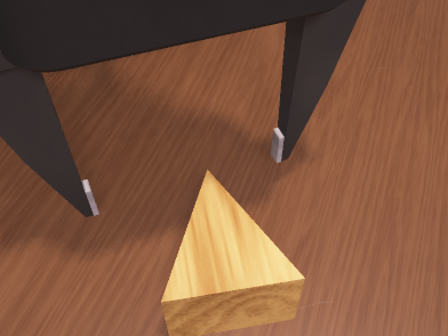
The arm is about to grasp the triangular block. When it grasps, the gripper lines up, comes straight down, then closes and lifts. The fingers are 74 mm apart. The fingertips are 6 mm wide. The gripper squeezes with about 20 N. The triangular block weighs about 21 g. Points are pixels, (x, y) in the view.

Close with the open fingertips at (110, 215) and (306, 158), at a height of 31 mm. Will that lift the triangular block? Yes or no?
No
